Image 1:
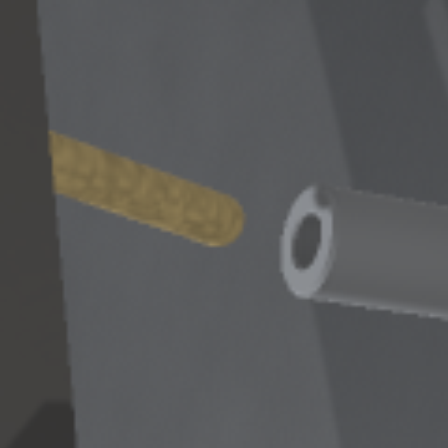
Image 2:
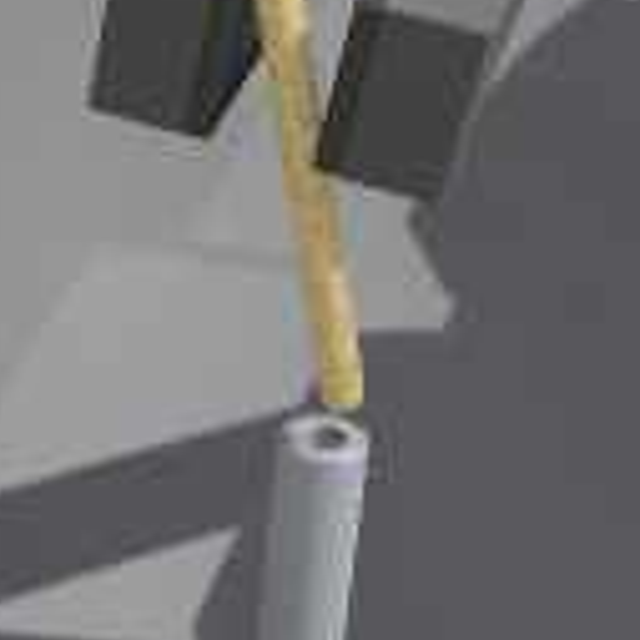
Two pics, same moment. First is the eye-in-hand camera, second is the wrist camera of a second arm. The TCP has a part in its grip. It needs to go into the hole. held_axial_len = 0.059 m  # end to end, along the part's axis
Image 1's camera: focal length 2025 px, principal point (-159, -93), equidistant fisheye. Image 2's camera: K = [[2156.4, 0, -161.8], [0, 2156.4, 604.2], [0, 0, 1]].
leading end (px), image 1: (237, 226)
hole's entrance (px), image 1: (305, 239)
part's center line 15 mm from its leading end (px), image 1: (90, 174)
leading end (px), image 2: (345, 410)
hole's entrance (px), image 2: (323, 435)
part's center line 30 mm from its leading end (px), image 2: (299, 122)
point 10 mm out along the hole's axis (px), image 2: (333, 349)
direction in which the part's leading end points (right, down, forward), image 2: [0.25, 0.86, 0.45]
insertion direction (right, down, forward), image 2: [0.04, 0.81, 0.59]
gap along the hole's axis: 4.7 mm
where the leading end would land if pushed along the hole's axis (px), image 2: (340, 450)
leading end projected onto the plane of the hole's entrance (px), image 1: (288, 235)
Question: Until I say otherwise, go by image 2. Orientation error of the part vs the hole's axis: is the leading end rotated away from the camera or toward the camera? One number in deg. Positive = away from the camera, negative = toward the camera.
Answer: -5
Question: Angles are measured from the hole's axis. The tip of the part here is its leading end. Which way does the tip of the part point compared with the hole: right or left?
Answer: Right
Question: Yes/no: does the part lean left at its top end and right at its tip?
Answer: yes
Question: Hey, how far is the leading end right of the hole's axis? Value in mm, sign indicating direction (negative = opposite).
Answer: 1.9
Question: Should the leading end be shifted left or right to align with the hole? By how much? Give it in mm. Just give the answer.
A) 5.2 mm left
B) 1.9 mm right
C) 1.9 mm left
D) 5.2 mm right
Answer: C
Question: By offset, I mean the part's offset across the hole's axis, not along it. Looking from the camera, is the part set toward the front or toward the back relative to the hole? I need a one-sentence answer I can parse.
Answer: It is set toward the front.
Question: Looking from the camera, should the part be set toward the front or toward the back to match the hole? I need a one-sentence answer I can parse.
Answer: It should be set toward the back.
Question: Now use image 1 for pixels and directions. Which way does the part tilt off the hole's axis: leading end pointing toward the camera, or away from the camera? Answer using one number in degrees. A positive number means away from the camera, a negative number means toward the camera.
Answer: 13
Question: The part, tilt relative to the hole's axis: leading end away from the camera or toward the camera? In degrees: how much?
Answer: away, 13°
